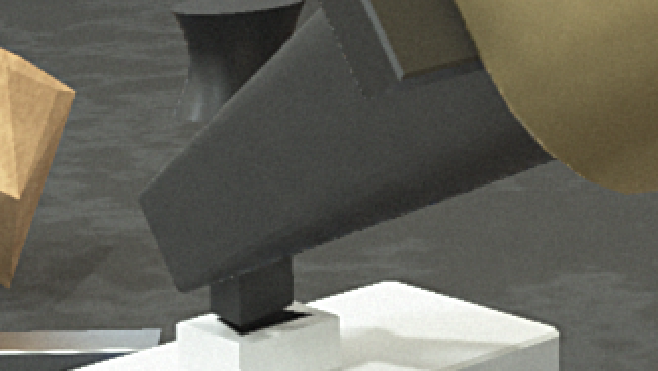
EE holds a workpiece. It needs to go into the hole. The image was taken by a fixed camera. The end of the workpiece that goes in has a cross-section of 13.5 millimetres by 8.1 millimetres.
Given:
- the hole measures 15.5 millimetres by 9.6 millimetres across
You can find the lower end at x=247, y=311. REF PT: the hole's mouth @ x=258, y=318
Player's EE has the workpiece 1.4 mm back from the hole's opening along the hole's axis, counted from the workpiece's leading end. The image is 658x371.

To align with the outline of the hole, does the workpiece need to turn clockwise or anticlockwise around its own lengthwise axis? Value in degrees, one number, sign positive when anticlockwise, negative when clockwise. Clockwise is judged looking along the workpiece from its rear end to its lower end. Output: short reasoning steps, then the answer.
Across its lower end, its midline runs from x=229, y=307 to x=266, y=315
Matched to the hole, that would run from x=232, y=306 to x=263, y=316
So it's rolled about 11° anticlockwise
So: -11
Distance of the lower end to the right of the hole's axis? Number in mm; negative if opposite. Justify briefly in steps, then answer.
Lower end at x=247, y=311, hole at x=258, y=318
Gap along the axis ≈ 1.4 mm
Pushed straight in, it lands at x=247, y=319
Its miss has a component of 11.1 px to the left
Scale that way ≈ 6.28 px/mm
Offset = 11.1 / 6.28 = 1.8 mm
So: -1.8
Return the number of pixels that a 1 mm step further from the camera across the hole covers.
1.9
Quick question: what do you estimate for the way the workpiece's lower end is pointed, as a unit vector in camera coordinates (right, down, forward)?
[0.02, 0.98, 0.19]
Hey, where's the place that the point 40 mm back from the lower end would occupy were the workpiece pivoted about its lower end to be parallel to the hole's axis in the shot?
x=241, y=64
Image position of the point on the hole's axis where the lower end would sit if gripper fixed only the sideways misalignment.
x=258, y=310
